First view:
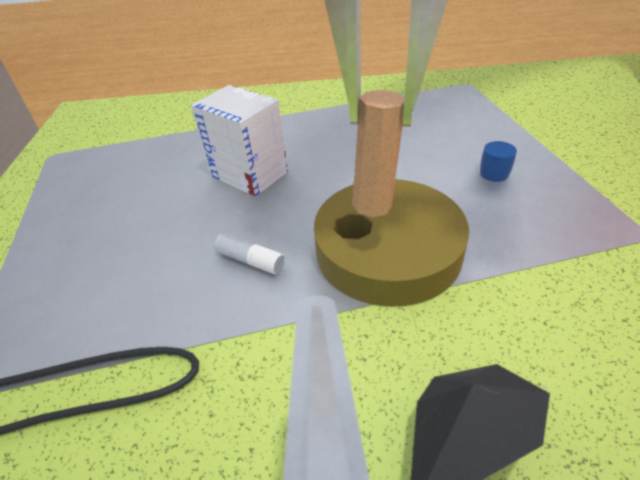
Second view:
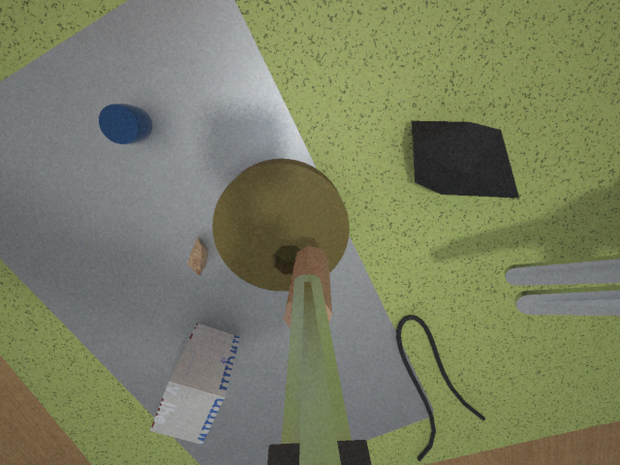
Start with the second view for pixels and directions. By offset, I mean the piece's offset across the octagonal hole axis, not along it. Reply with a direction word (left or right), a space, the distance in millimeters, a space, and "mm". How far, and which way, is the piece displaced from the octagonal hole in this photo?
right 15 mm

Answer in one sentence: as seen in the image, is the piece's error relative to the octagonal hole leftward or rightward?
Its error is rightward.

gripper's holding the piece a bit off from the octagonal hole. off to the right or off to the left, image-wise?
to the right

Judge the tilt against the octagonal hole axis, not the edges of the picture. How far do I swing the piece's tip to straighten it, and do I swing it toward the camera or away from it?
3°, toward the camera

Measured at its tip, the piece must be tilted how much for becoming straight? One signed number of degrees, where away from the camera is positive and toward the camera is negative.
-3°

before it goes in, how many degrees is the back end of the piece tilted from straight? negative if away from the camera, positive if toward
+3°

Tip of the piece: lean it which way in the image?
Left

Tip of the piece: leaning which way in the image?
Right

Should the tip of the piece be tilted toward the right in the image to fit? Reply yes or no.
no

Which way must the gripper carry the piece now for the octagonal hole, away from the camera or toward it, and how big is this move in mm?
Away from the camera, 14 mm.

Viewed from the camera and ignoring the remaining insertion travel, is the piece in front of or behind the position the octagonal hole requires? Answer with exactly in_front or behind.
in_front
